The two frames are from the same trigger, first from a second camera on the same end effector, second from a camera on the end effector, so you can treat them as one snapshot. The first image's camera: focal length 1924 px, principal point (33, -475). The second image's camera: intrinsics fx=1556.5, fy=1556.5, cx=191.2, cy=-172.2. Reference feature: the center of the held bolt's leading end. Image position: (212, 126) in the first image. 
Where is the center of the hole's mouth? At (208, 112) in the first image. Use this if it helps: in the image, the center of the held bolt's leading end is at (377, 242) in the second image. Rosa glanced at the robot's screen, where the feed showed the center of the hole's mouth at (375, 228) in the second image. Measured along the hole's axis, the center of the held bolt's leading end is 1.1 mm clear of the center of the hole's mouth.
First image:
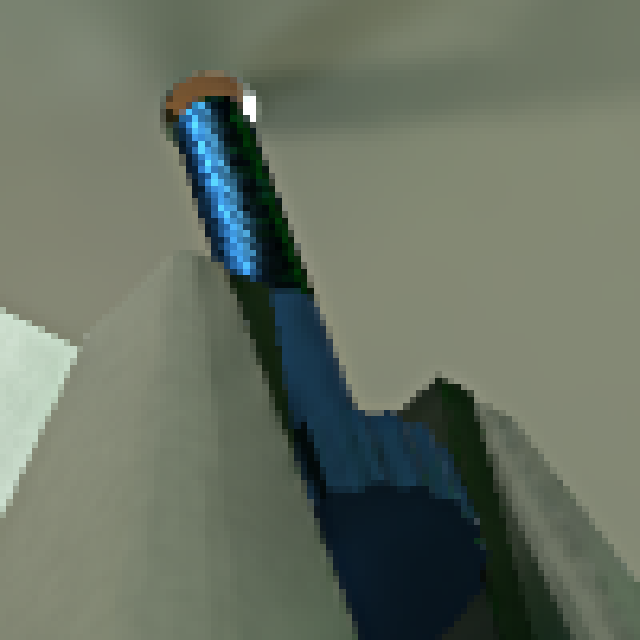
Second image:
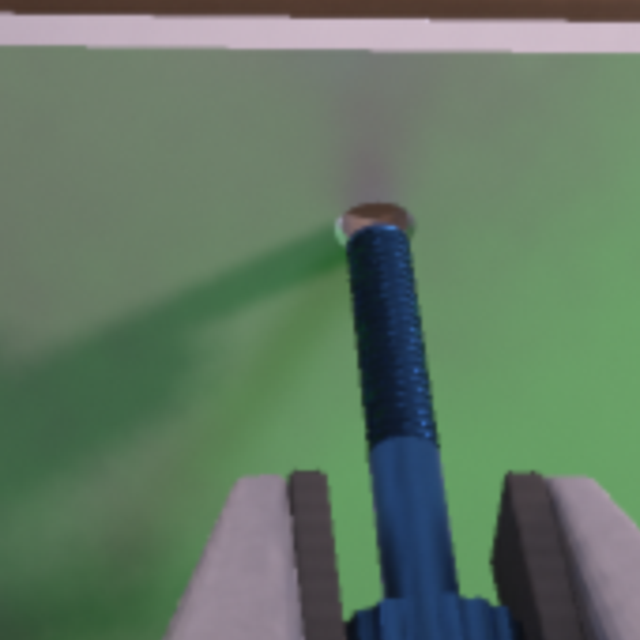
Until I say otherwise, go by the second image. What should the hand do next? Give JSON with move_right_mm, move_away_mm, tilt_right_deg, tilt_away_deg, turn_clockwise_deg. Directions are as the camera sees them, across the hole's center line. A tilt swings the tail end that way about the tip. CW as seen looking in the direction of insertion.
{"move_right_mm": 0.0, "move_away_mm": 0.0, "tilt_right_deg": 0, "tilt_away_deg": 0, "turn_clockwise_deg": 0}
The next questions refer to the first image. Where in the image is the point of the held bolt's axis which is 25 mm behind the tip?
(347, 527)
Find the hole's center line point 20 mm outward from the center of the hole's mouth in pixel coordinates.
(308, 407)
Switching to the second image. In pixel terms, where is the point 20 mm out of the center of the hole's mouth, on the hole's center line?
(413, 542)
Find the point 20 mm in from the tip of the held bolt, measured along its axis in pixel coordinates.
(417, 563)
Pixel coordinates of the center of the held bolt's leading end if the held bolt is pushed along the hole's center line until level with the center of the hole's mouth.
(375, 228)
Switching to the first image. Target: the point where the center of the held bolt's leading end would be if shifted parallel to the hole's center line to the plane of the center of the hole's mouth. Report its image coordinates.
(207, 112)
